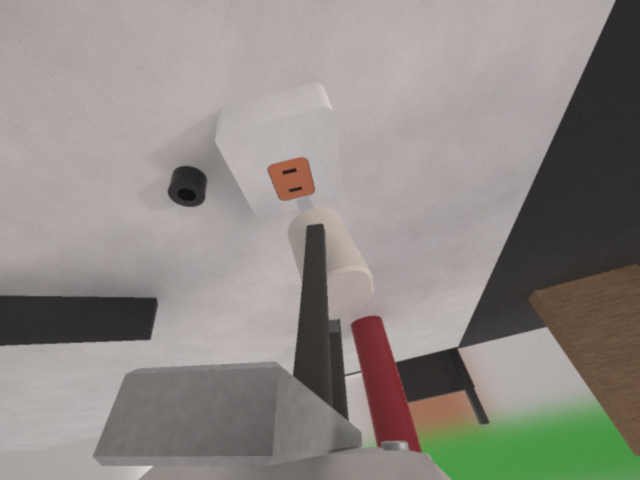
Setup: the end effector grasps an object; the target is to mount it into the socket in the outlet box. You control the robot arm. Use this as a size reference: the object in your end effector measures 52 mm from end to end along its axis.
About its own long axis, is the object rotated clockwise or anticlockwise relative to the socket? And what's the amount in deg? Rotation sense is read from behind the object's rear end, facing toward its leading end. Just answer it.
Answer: 0 deg
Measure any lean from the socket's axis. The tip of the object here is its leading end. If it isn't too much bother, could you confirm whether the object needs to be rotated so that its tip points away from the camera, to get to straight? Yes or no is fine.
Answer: No
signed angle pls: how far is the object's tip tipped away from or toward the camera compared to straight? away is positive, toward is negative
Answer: +8°
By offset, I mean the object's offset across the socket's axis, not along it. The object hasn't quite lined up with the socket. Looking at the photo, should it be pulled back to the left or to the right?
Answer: It should be pulled back to the left.
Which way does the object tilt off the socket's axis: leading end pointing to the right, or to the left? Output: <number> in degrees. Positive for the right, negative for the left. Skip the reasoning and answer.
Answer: -8
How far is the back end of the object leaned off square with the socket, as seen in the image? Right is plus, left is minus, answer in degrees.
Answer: 8°
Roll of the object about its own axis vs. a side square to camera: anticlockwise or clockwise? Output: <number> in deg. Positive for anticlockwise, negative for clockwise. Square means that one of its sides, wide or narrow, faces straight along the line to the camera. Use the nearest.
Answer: -5
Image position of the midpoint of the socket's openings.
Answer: (292, 180)
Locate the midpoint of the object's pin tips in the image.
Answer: (305, 209)
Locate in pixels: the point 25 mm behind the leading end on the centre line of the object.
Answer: (320, 244)
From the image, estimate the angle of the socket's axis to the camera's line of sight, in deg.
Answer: 40
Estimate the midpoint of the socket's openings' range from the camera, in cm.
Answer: 14.5 cm
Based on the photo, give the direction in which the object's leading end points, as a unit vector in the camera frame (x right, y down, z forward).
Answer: [-0.28, -0.66, 0.69]
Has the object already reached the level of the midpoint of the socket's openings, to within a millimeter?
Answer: No
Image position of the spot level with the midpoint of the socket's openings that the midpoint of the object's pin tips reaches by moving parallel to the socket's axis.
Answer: (300, 179)
